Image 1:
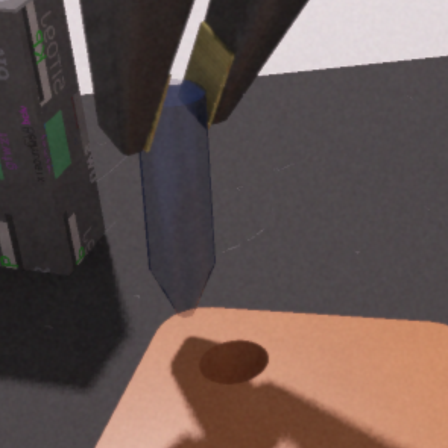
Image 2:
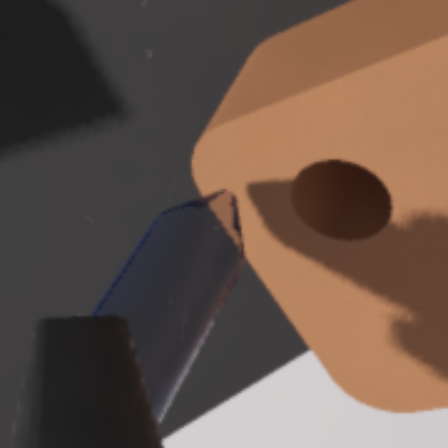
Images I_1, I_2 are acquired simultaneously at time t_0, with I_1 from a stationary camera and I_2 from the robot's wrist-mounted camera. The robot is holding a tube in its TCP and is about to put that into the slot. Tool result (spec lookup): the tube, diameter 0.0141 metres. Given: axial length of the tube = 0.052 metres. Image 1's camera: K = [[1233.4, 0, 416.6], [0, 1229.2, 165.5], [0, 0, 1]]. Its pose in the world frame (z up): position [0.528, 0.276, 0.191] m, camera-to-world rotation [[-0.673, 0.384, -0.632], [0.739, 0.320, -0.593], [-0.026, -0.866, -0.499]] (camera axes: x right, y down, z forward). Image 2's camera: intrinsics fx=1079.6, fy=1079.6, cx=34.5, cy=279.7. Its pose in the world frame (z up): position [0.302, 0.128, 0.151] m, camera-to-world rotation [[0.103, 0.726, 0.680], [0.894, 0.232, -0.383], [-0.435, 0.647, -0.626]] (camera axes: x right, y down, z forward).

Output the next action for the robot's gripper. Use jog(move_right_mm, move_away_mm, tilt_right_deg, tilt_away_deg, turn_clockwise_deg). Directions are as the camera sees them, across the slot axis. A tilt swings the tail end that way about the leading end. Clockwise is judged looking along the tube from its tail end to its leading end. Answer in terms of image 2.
jog(15.0, -4.3, 1, 4, 0)
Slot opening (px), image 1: (234, 361)
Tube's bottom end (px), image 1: (185, 313)
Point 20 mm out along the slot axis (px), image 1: (224, 284)
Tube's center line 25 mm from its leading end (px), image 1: (178, 212)
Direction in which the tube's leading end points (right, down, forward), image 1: [-0.02, 0.89, 0.45]
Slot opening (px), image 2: (340, 201)
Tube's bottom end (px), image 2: (225, 199)
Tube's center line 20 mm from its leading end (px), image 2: (177, 278)
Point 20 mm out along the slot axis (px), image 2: (302, 291)
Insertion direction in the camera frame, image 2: [0.44, -0.65, 0.63]
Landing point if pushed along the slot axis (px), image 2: (236, 179)
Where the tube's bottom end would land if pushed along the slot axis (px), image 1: (188, 331)
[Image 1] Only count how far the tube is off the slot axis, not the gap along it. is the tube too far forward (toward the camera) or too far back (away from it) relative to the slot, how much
too far back, 13.0 mm
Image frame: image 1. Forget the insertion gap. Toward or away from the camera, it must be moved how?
Toward the camera
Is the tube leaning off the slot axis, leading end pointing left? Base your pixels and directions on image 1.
Yes
